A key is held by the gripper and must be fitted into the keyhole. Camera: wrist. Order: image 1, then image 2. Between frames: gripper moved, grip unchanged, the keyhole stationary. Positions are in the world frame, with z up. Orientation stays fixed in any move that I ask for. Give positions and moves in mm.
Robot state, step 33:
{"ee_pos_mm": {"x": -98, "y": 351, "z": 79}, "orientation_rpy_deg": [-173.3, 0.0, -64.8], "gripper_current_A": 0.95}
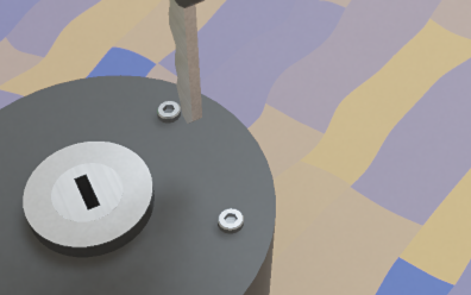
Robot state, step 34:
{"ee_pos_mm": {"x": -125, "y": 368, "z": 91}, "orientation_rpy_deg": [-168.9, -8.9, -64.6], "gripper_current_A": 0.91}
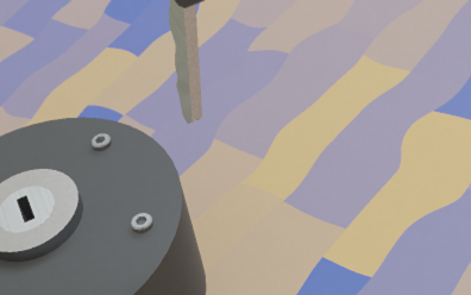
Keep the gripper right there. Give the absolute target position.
{"x": -125, "y": 368, "z": 91}
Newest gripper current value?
0.91 A
